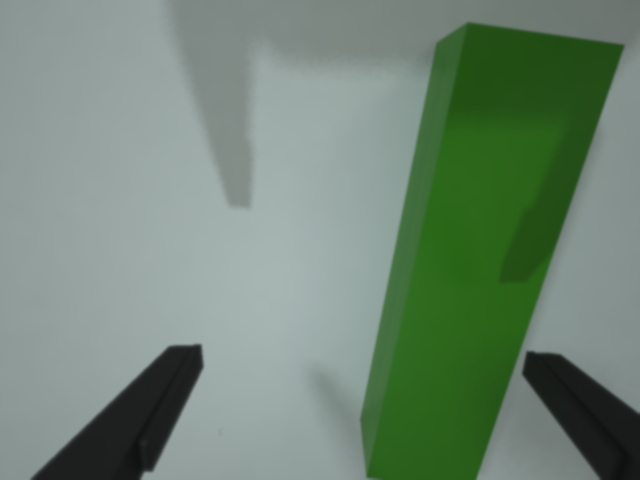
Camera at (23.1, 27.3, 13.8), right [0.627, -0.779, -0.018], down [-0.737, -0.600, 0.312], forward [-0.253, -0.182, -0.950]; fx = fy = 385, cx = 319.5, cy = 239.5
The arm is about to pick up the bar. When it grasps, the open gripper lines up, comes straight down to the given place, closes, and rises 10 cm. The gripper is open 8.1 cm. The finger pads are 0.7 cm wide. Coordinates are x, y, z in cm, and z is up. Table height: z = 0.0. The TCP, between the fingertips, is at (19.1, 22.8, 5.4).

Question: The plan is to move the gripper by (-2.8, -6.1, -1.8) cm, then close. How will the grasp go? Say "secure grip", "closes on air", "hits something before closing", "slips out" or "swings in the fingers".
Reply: closes on air

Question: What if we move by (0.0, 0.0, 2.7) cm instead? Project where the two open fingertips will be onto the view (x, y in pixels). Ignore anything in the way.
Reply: (158, 441) and (594, 452)
